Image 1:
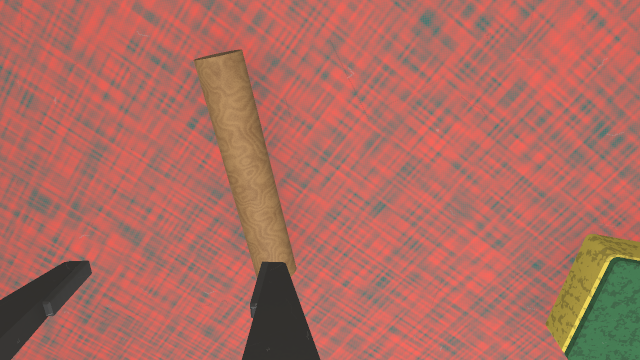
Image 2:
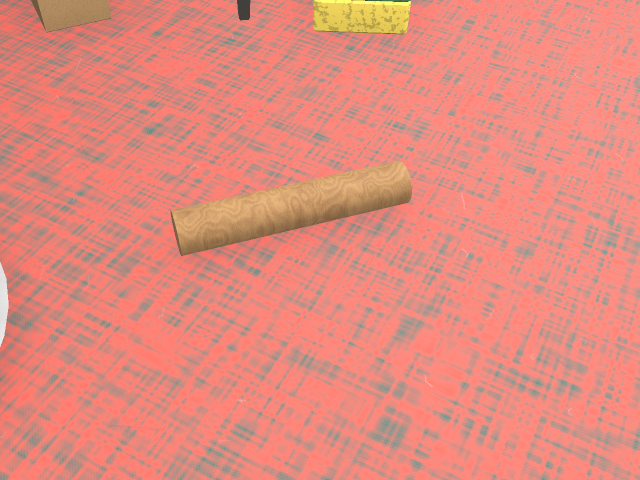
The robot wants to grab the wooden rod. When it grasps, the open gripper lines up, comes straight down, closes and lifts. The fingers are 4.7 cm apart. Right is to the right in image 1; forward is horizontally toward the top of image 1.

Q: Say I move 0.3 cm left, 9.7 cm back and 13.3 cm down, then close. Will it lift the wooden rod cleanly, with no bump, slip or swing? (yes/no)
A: no

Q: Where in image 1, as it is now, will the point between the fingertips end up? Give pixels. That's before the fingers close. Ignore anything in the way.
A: (260, 279)

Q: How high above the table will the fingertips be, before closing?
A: 0.8 cm
